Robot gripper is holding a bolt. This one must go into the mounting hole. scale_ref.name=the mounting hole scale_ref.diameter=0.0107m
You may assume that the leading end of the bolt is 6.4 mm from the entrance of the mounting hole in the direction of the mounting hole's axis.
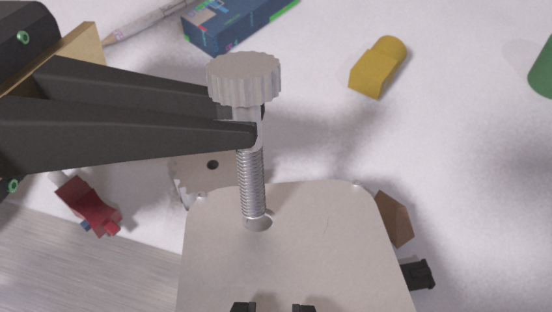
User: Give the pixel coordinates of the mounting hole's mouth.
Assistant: (259, 219)
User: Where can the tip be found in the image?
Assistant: (253, 211)
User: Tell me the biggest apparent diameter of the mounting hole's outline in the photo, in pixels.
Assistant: 27 px
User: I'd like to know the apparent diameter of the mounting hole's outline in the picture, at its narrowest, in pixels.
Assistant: 18 px
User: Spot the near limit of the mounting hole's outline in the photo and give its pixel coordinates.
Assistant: (260, 228)
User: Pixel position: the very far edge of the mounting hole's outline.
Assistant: (258, 210)
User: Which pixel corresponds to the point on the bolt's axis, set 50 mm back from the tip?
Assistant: (245, 95)
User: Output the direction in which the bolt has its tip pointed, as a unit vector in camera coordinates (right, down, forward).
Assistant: [0.03, 0.84, 0.55]
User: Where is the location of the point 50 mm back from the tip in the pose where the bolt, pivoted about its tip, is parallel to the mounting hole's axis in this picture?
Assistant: (244, 99)
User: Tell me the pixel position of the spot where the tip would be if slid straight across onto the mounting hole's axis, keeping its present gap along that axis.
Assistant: (258, 207)
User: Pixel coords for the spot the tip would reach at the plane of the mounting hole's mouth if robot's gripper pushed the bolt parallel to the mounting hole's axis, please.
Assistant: (254, 223)
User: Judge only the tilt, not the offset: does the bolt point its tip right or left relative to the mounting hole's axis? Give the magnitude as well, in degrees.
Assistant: Left, 1°
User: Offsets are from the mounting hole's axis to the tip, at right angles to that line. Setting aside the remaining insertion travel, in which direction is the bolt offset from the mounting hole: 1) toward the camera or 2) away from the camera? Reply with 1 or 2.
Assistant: 1
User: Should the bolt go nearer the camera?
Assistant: No
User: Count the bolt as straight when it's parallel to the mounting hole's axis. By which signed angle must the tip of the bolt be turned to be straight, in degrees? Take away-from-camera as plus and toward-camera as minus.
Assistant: +3°
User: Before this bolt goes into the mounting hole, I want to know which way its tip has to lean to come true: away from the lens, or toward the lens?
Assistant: Away from the lens
